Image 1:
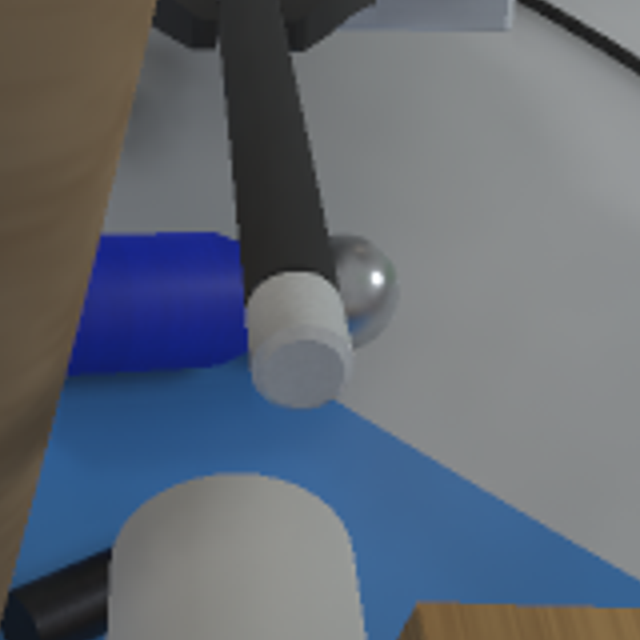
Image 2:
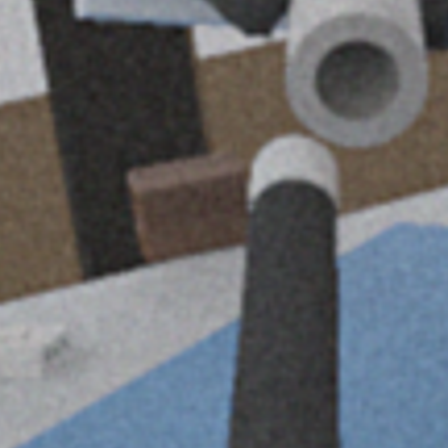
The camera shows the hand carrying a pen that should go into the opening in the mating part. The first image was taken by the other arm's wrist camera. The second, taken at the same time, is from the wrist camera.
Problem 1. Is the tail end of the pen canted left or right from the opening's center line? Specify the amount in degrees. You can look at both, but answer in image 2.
0°
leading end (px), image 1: (303, 374)
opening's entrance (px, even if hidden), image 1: (232, 567)
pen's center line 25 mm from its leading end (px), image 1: (284, 243)
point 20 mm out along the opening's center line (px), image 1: (224, 417)
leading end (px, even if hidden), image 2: (295, 171)
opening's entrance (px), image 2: (357, 80)
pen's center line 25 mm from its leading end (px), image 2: (291, 278)
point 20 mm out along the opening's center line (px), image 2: (360, 143)
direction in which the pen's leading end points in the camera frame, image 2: [0.11, -0.35, 0.93]
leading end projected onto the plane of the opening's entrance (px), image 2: (299, 81)
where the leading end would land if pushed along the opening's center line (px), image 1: (329, 571)

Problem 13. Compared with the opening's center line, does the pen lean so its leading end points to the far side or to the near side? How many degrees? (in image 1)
0°
